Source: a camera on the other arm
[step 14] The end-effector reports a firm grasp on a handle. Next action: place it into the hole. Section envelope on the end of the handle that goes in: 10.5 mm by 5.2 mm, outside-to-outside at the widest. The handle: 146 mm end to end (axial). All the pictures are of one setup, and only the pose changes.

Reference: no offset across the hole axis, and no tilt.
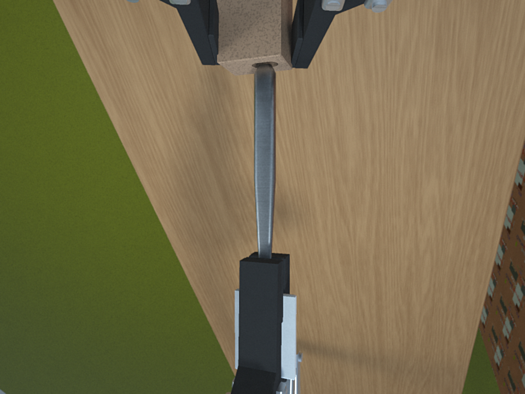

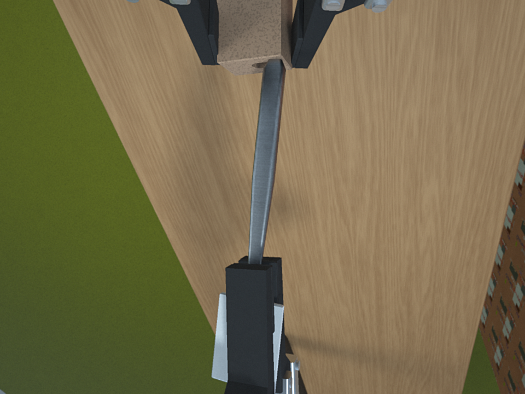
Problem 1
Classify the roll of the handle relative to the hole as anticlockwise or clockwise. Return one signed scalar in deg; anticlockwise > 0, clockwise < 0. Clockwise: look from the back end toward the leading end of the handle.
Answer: 0.7

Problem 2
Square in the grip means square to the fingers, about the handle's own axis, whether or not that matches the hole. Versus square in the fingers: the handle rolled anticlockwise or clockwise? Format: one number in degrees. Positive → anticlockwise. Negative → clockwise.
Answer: 0.2

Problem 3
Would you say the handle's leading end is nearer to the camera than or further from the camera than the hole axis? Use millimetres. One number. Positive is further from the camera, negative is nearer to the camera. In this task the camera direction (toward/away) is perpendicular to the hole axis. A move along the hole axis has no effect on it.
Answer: -7.4

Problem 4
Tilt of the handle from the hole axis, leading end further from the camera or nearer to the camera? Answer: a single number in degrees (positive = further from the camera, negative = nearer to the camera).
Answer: 1.3

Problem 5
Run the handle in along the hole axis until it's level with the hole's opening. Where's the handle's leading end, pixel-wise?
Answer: [275, 59]

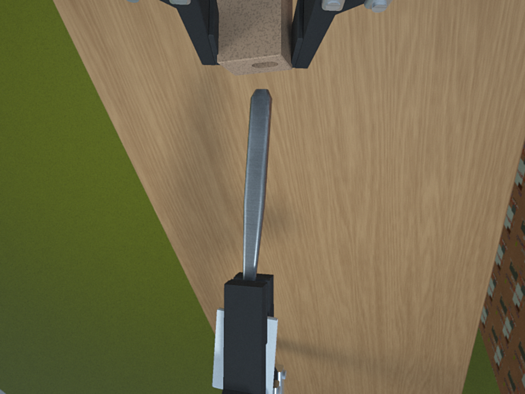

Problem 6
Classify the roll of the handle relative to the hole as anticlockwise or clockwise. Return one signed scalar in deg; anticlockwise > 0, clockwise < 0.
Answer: -3.3

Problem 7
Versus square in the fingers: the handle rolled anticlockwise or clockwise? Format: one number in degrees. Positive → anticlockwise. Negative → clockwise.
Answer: 0.0

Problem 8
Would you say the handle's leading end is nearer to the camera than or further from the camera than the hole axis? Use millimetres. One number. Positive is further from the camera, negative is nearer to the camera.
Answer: 0.5

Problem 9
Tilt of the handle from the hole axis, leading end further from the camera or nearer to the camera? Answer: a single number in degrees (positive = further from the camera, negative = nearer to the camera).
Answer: -0.4

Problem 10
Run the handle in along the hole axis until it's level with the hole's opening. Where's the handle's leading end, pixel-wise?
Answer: [262, 65]

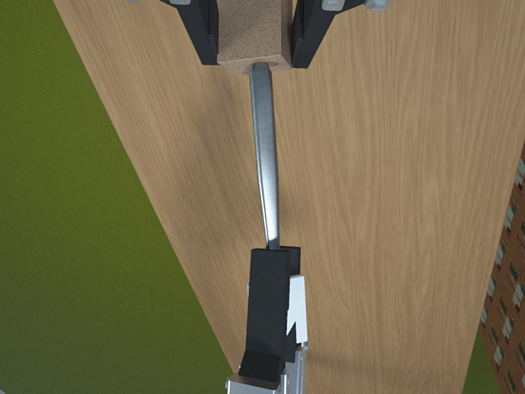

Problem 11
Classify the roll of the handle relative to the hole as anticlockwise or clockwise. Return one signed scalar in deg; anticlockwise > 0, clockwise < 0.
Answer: -29.5

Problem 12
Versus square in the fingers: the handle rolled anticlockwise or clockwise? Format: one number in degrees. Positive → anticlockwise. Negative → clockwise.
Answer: -29.3

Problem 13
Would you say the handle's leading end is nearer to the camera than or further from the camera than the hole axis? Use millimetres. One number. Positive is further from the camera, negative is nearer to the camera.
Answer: -3.9

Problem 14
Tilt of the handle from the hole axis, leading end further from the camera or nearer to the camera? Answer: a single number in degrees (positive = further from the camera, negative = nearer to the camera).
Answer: -10.6

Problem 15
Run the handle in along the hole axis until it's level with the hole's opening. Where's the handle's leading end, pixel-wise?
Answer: [259, 61]

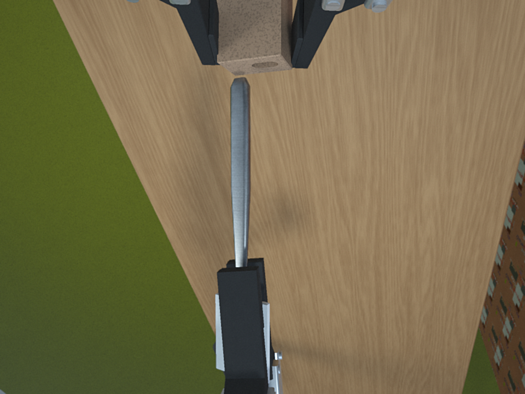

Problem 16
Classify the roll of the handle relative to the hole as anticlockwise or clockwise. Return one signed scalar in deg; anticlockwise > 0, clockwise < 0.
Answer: 10.6

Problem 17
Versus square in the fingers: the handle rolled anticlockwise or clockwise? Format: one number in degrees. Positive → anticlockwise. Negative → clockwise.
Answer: 22.1

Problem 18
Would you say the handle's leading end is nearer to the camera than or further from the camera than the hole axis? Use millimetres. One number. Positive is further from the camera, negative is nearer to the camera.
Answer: 4.7

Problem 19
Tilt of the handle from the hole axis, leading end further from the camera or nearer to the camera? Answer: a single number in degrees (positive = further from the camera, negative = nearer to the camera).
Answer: -0.6

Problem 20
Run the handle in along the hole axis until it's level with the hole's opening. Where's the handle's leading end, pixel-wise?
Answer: [240, 68]

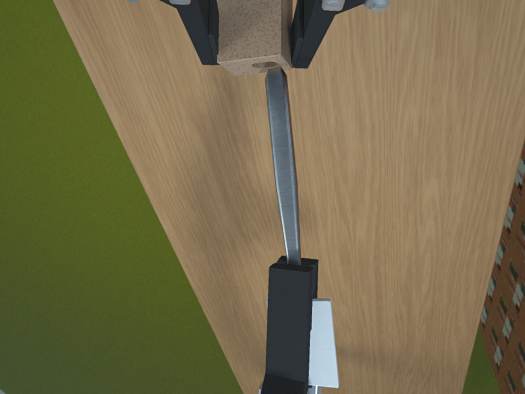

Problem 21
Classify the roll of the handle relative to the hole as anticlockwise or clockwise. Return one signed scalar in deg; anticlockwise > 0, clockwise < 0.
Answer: 0.2

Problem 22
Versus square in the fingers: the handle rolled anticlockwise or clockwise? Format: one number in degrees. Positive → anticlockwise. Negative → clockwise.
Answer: -0.2

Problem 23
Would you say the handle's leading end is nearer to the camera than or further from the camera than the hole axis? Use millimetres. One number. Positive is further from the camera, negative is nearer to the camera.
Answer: -1.9

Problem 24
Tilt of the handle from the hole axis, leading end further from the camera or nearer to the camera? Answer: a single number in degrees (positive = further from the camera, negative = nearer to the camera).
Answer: 1.4

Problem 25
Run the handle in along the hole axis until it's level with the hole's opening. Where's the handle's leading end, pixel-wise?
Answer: [274, 63]

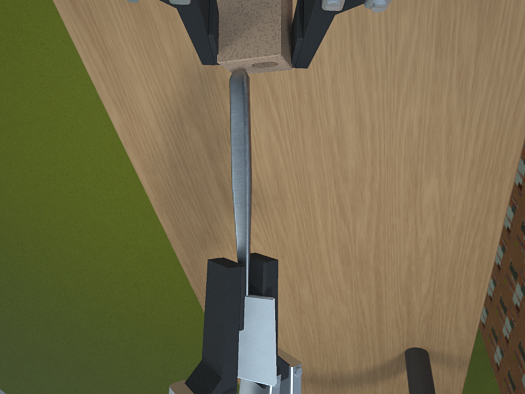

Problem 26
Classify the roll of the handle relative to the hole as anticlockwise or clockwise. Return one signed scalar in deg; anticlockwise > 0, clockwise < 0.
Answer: 7.3

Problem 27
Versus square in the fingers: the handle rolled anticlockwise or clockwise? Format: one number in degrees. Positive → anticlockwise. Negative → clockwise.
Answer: -25.2

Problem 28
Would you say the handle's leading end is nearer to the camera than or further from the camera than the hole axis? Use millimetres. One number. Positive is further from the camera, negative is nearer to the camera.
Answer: 4.4

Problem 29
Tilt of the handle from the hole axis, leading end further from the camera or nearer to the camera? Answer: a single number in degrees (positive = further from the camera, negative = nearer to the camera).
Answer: 2.7

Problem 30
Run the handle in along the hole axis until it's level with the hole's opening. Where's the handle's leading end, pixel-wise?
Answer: [239, 67]

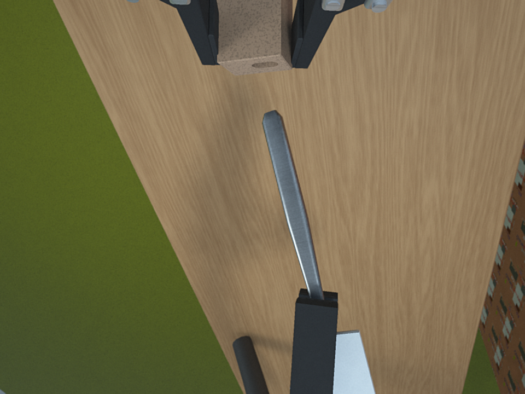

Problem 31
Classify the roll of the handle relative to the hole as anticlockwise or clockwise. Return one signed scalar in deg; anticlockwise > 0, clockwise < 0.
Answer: 1.3

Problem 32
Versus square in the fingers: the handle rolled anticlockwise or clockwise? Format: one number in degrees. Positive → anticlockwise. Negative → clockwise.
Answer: 8.1

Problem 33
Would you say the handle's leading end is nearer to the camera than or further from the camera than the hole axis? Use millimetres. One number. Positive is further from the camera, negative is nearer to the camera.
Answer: 3.3

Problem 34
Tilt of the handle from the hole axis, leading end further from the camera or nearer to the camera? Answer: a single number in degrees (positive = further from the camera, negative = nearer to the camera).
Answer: 5.4

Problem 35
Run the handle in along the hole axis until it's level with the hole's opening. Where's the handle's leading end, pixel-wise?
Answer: [270, 67]
